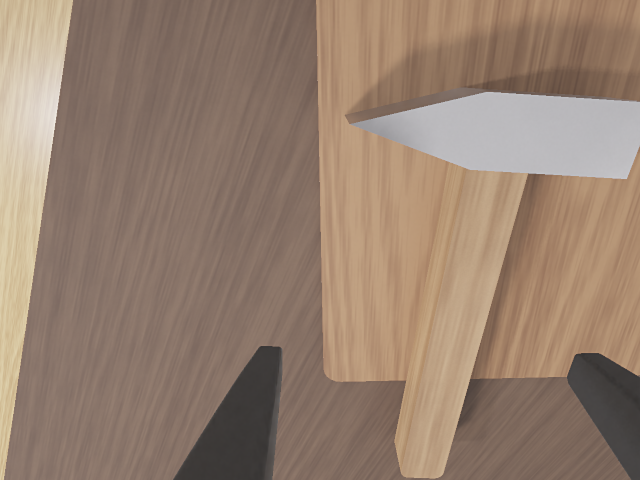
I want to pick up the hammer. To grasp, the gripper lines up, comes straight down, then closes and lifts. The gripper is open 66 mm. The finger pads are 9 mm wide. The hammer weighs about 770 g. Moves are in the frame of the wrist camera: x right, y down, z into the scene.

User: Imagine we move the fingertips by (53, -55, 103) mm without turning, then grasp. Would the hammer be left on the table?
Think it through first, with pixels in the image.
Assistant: Open fingertips: (410, 183) and (545, 187)
Their height above the table: 8 mm
Way in: clear.
The fingers overlap it by 15 mm from their tips.
Width at the pads: 27 mm
Once gripped, the pads press on it head-on.
Weight: about 770 g
Center of mass: (500, 156), 17 mm horizontally from the middle of where it's gripped
The pads can hold that.
Answer: No

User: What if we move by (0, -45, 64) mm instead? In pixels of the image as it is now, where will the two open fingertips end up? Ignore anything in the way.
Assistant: (298, 194) and (466, 199)

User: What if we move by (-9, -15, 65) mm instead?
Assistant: (275, 269) and (443, 274)

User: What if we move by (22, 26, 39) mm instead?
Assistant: (361, 402) and (561, 406)

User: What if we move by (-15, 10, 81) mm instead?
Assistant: (265, 326) and (417, 330)

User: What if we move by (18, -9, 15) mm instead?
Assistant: (357, 308) and (604, 314)
